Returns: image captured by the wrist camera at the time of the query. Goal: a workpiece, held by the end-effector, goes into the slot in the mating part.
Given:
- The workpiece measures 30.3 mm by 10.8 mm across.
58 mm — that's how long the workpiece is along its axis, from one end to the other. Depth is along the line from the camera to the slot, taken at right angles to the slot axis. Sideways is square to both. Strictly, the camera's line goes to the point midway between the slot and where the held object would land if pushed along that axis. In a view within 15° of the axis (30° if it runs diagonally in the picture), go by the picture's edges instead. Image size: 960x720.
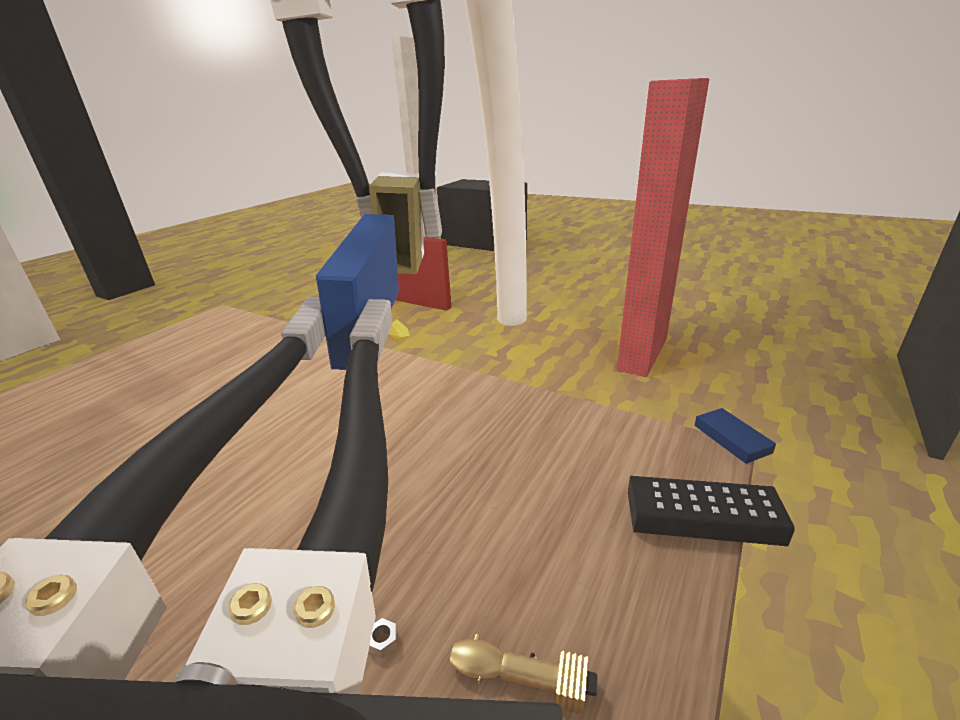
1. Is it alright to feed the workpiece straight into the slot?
Yes. It's lined up and straight, so guide it straight in.
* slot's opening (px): [394, 232]
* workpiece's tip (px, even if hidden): [382, 253]
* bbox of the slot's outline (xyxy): [375, 192, 411, 268]
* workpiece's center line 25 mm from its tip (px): [368, 279]
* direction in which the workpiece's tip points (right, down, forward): [0.03, -0.54, 0.84]
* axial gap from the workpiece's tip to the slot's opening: 24.6 mm
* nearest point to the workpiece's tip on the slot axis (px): [382, 252]
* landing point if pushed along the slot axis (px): [394, 232]
